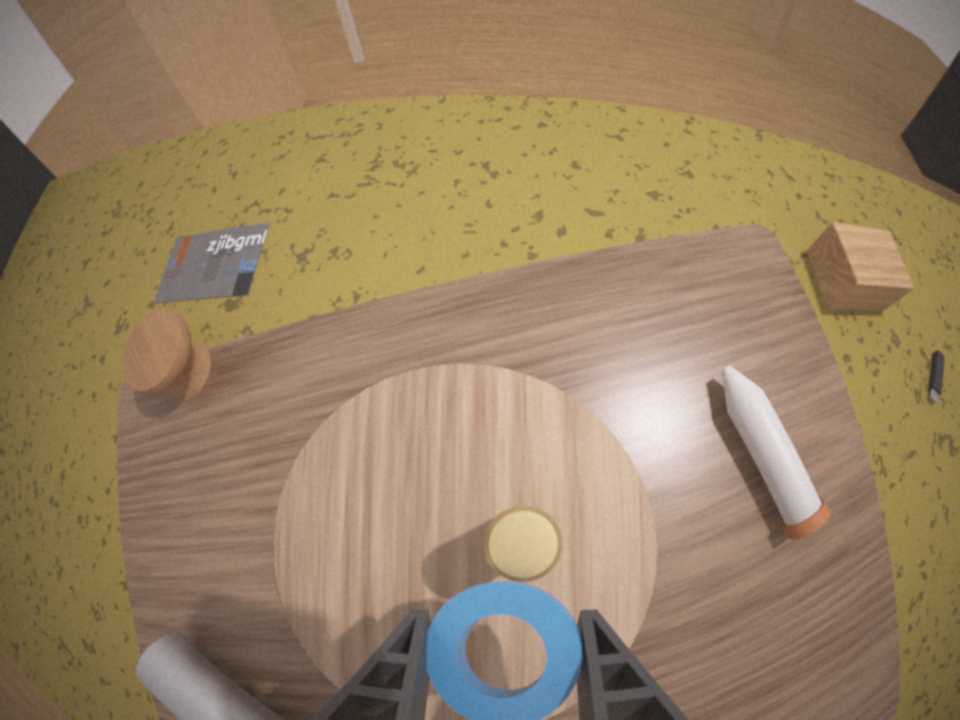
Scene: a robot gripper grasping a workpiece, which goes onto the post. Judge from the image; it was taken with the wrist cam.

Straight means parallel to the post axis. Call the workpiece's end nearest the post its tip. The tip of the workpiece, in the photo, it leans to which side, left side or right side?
right
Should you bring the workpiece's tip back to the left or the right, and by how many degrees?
The left, 11°
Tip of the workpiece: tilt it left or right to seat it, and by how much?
Left by 11°
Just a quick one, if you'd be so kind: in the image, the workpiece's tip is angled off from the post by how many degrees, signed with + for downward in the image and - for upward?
+7°
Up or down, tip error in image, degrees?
Down 7°
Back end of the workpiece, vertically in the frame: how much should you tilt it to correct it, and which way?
7°, down
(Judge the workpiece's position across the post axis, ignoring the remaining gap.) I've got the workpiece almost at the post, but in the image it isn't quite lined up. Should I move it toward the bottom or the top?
top
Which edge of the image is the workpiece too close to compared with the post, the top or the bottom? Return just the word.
bottom
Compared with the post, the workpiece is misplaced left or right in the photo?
Left
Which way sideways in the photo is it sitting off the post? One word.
left
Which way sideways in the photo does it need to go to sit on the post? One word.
right
